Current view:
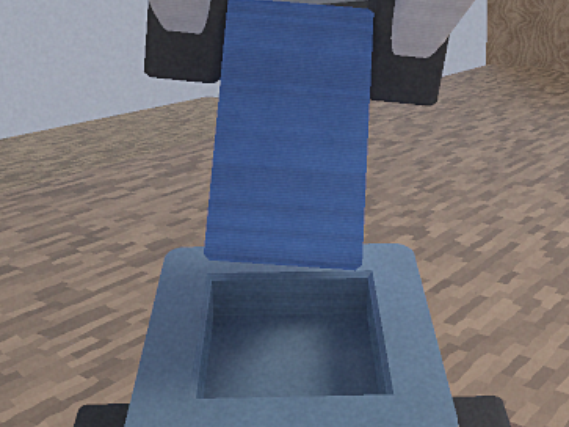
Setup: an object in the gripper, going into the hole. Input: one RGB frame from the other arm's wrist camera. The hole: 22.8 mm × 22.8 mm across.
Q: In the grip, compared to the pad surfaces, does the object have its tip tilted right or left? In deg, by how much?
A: right, 1°
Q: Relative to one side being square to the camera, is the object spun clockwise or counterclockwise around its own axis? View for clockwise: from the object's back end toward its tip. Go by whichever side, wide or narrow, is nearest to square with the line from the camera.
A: counterclockwise
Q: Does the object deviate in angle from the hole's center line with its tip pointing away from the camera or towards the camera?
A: towards
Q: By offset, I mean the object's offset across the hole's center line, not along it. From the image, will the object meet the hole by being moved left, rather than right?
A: No
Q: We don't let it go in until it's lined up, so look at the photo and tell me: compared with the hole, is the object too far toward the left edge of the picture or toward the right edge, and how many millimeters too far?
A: Toward the left edge, 1.4 mm
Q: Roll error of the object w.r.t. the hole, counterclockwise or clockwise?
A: counterclockwise
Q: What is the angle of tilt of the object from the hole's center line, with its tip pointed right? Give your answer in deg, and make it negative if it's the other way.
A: -5
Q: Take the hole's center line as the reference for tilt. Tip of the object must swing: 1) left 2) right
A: 2
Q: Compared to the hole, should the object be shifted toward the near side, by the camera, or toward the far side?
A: Toward the near side, 3.7 mm.
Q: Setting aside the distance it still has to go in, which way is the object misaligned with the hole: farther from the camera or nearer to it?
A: Farther
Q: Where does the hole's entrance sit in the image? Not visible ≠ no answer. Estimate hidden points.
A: [290, 327]
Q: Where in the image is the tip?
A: [278, 263]
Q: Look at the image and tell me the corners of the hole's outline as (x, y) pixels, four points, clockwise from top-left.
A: [211, 276], [367, 273], [386, 389], [195, 393]
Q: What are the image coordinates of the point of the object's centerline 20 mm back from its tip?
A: [289, 115]
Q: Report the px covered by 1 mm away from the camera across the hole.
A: 5.1
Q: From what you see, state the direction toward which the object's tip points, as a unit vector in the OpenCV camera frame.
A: [-0.07, 0.96, -0.27]
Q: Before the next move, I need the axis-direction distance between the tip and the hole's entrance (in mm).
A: 7.3 mm
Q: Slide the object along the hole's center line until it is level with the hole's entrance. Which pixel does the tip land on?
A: [279, 309]
